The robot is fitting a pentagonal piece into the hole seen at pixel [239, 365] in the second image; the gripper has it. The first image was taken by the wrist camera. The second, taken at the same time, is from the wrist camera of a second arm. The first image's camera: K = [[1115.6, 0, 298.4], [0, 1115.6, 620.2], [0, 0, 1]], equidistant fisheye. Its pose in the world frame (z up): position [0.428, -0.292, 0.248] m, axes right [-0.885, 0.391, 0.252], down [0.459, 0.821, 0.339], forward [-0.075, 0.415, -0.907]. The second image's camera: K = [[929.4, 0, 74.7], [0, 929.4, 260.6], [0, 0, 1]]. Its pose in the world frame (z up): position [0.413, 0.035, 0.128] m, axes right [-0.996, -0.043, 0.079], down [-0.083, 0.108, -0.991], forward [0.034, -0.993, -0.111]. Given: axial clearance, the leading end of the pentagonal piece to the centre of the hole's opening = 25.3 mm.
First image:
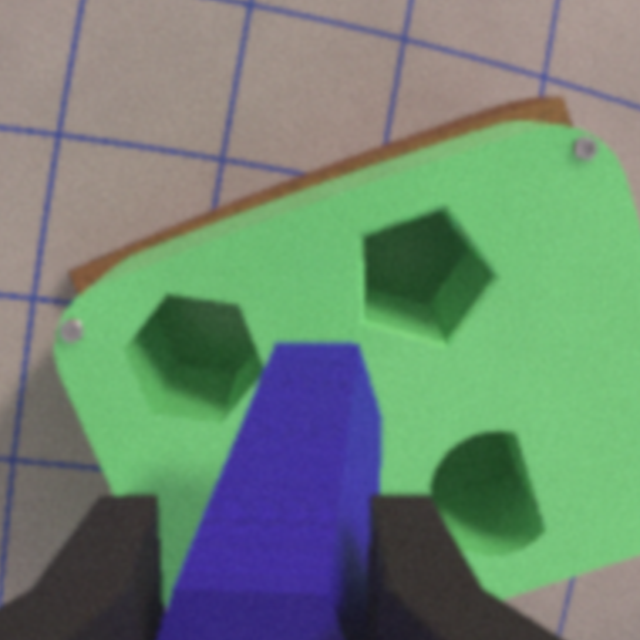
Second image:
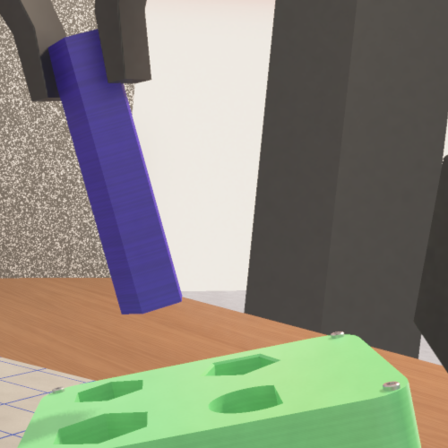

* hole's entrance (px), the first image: (422, 277)
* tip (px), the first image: (317, 396)
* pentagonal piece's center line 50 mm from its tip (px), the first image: (288, 523)
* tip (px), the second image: (154, 305)
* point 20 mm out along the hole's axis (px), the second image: (226, 304)
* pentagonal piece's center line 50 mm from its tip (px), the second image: (110, 149)
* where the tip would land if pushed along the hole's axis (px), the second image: (171, 384)
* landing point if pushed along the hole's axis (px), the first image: (318, 359)
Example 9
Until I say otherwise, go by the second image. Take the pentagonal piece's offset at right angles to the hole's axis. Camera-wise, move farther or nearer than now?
Farther
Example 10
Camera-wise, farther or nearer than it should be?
Nearer
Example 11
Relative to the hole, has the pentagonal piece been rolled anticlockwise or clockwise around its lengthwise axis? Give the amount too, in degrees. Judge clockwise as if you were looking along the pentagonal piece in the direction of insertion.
clockwise, 21°
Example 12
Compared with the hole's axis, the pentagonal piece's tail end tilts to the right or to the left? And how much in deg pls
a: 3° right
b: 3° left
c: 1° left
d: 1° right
b
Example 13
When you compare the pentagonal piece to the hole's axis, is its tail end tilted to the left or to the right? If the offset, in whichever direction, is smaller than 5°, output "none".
none
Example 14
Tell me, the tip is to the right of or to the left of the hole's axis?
left
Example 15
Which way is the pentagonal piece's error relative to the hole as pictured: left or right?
Left
